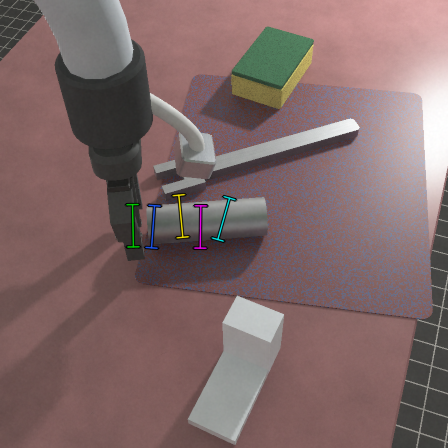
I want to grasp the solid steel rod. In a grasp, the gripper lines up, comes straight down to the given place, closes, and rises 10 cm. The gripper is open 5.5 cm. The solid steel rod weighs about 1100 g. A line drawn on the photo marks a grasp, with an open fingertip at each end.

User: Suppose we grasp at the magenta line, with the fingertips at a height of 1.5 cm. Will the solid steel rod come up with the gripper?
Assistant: Yes
